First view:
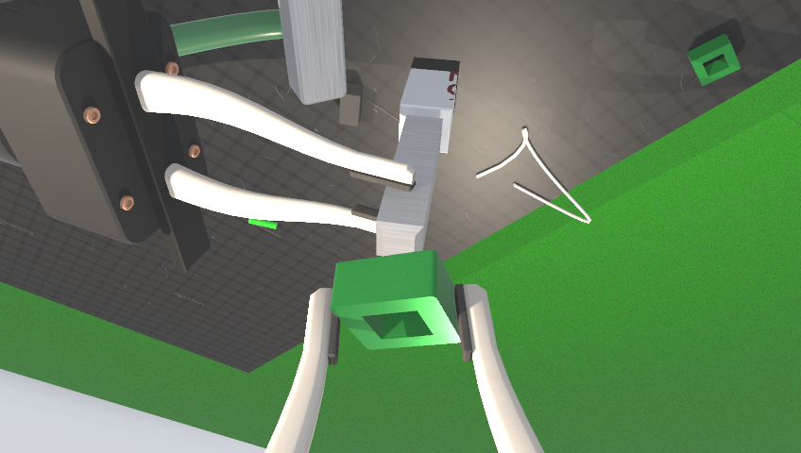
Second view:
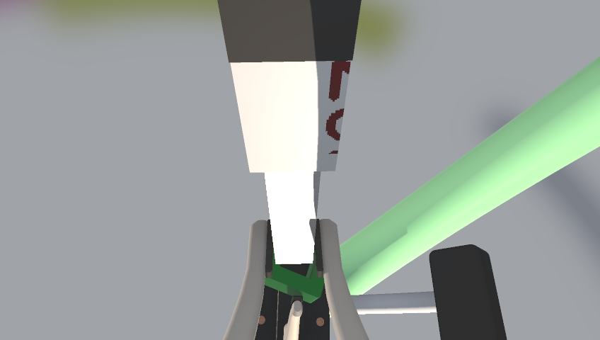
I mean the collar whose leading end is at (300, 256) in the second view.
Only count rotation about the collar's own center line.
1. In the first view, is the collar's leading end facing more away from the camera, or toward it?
away
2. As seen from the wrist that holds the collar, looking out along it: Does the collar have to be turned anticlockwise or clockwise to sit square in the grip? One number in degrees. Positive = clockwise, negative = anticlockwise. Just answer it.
18
